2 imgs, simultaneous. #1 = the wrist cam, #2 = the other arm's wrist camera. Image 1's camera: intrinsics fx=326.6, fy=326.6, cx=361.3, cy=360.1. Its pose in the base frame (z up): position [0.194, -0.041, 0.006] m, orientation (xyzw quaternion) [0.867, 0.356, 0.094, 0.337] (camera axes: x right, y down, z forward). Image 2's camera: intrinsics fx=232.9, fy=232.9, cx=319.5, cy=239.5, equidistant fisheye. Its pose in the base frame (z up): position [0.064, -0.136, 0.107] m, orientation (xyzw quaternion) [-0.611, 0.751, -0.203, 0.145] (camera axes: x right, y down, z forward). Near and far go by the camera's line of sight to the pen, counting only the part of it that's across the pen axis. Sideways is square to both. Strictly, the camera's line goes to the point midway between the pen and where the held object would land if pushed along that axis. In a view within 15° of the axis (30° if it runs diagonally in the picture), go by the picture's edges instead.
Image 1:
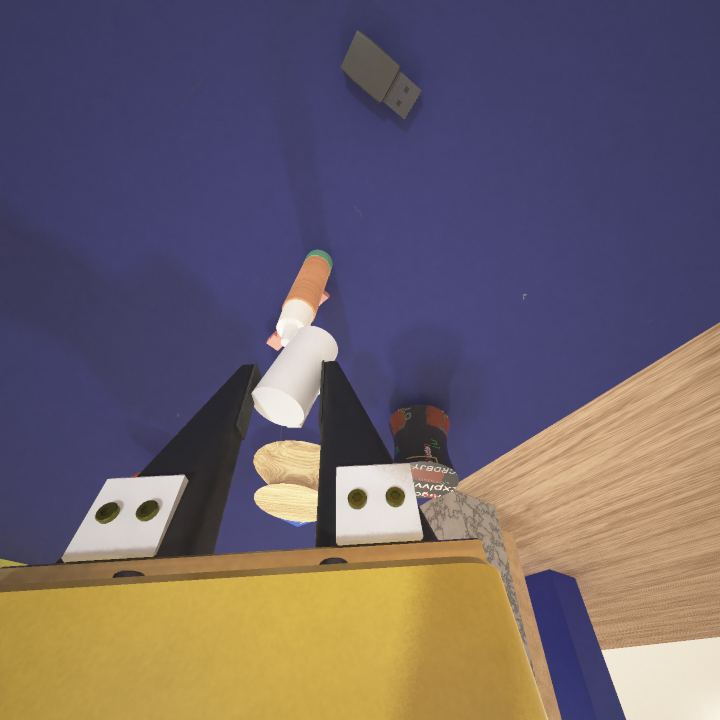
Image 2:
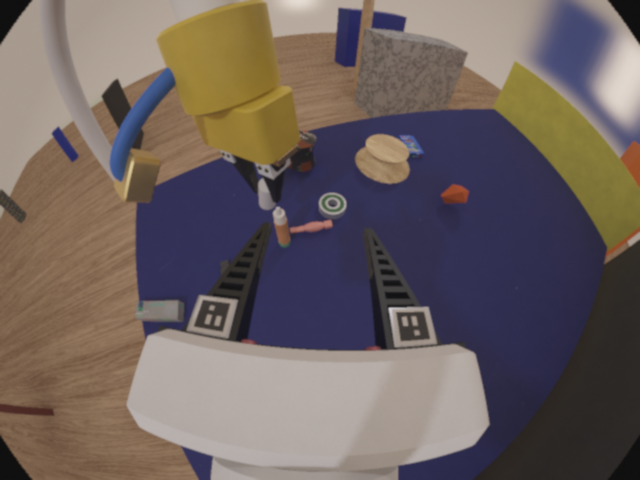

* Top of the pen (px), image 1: (285, 343)
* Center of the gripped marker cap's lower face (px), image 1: (316, 344)
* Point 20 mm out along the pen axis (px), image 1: (272, 376)
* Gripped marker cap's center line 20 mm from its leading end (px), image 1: (295, 378)
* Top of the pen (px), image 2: (277, 208)
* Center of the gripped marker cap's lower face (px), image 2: (267, 202)
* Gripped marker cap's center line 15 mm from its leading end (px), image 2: (267, 195)
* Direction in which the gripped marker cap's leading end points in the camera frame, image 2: [-0.20, 0.38, 0.90]
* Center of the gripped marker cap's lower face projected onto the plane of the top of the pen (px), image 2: (267, 204)
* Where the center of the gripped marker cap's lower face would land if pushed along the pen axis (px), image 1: (317, 340)
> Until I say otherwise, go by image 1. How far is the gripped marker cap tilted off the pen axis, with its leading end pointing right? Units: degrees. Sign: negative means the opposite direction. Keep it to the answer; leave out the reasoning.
10
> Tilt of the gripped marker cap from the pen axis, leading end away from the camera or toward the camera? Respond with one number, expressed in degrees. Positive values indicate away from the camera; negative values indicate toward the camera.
-5
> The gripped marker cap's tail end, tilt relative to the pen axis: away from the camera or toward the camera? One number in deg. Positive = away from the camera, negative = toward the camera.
5
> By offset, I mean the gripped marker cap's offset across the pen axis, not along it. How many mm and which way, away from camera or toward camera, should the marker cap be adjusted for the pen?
6.8 mm away from the camera.
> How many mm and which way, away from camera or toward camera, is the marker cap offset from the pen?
6.8 mm toward the camera.
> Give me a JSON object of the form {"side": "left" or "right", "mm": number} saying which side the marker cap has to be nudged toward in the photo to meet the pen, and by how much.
{"side": "left", "mm": 11.7}
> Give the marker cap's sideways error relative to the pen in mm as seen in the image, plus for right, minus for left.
+11.7 mm
